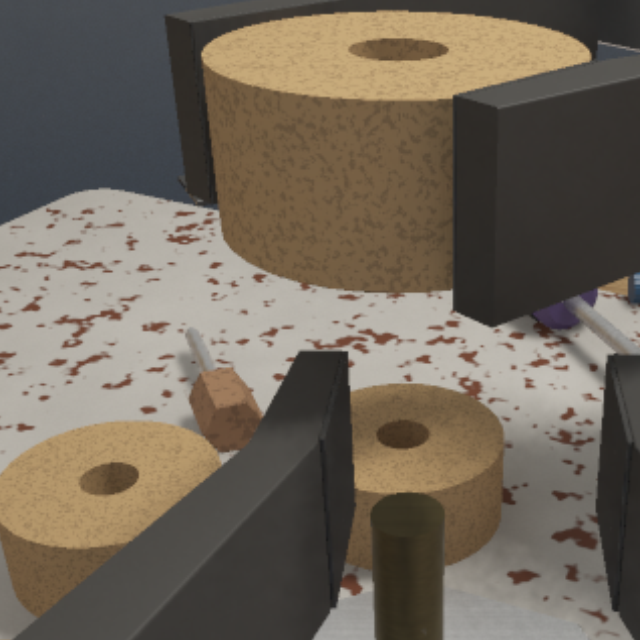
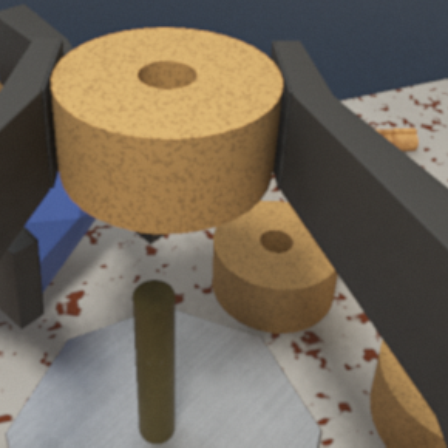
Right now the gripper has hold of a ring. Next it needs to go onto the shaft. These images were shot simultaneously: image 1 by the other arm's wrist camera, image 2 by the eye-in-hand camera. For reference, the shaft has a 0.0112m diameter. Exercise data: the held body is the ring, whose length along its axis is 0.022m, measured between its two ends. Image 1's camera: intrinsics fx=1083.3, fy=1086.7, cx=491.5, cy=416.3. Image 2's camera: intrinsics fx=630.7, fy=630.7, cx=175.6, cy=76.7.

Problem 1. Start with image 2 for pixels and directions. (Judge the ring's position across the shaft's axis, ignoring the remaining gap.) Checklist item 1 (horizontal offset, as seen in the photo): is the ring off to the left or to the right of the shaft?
Right
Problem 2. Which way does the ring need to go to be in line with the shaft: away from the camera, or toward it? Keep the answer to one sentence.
It needs to go away from the camera.
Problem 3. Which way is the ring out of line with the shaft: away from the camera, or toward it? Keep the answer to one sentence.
It is out of line toward the camera.
